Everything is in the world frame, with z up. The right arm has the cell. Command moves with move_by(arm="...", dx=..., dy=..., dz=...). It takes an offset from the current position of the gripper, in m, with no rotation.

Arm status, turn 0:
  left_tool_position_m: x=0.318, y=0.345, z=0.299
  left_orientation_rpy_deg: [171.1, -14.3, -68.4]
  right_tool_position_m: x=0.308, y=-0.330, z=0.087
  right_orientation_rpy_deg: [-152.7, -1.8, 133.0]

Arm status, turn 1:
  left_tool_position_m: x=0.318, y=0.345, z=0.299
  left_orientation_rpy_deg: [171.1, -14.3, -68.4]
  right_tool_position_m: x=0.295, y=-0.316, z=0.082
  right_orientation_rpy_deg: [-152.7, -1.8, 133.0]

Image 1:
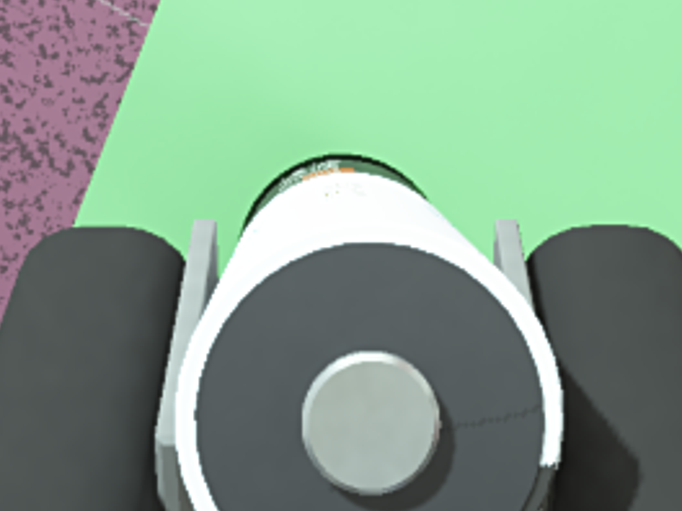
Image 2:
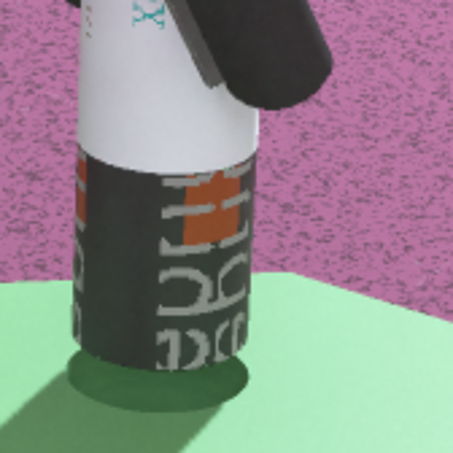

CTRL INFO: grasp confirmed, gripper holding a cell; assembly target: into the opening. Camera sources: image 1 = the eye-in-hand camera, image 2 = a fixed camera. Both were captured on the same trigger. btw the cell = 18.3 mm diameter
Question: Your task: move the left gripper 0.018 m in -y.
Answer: move_by(arm="left", dx=0.000, dy=-0.018, dz=0.000)
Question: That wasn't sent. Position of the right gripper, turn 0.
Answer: x=0.308, y=-0.330, z=0.087
